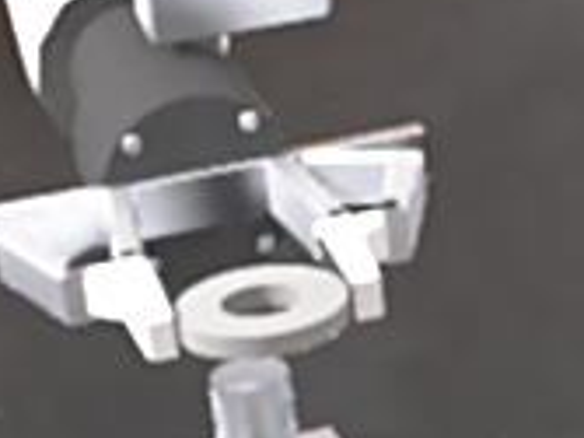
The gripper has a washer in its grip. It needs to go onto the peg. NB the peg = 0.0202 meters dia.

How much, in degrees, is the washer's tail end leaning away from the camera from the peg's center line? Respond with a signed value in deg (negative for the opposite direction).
0
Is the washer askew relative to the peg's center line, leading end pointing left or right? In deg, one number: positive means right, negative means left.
0
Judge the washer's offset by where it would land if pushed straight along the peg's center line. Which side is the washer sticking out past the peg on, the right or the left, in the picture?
right
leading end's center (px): (263, 323)
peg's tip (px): (248, 373)
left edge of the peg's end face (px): (210, 379)
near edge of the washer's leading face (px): (268, 358)
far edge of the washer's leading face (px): (258, 290)
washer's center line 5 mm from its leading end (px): (261, 305)
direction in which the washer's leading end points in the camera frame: [0.14, 0.86, 0.49]
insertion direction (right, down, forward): [0.15, 0.86, 0.49]
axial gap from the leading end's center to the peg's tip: 13.3 mm
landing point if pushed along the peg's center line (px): (269, 370)
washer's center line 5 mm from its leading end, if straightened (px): (261, 305)
